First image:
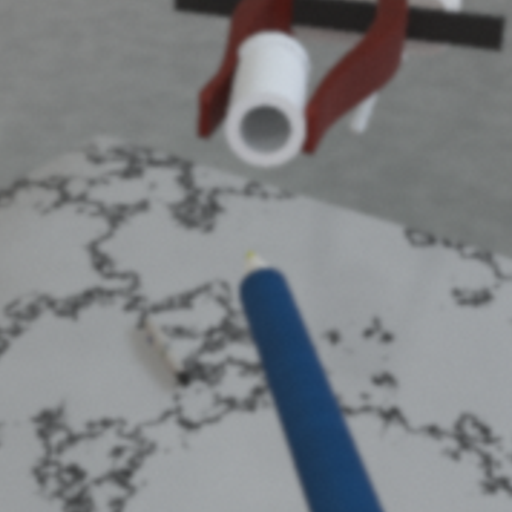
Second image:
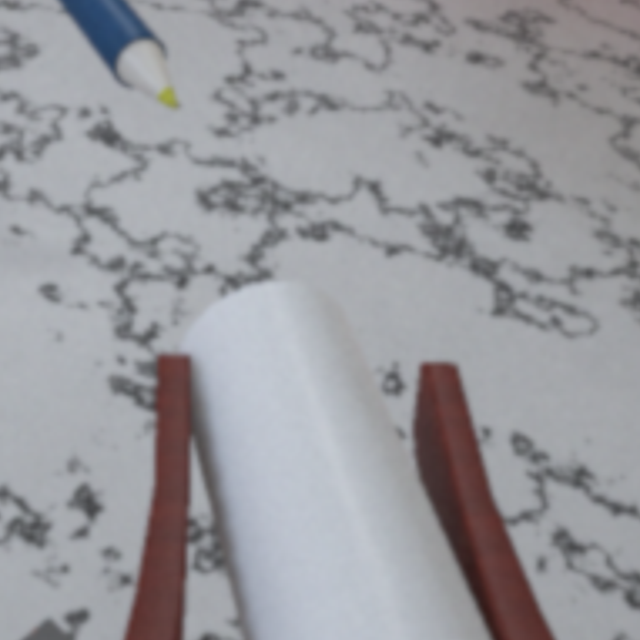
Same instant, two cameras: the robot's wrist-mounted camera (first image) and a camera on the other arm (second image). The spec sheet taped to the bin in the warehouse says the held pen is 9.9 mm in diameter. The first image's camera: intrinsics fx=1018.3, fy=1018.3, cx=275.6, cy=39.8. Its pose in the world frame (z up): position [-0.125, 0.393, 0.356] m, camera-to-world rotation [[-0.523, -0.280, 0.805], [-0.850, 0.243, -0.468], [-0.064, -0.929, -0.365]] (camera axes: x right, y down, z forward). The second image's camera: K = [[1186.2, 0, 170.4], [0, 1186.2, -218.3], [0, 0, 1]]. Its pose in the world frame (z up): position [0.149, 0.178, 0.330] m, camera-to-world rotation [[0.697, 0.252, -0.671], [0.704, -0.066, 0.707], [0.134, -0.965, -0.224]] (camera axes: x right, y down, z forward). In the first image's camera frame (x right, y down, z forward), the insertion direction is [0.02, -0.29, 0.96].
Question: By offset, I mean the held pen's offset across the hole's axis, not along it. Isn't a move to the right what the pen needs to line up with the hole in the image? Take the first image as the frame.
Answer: Yes

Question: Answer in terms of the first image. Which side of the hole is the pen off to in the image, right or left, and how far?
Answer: Left, 0.9 mm

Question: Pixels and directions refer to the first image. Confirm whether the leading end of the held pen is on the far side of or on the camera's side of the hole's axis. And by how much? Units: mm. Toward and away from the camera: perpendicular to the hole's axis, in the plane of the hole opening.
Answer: 5.0 mm to the far side

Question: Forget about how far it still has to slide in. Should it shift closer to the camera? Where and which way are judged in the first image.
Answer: Yes
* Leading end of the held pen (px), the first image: (249, 253)
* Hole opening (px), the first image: (265, 129)
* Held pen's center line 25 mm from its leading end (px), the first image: (274, 321)
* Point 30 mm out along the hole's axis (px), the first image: (261, 178)
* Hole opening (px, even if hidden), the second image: (264, 354)
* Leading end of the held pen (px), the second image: (175, 106)
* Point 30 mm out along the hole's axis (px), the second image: (206, 186)
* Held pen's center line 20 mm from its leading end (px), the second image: (126, 45)
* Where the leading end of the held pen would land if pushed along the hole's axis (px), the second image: (271, 387)
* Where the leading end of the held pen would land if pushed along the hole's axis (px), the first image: (260, 147)

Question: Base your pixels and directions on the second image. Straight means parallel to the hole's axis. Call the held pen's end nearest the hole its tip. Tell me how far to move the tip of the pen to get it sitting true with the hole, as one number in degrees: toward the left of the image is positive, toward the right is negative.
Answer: 13°

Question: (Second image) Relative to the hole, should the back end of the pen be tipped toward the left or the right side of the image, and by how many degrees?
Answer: Toward the right side, 13 degrees
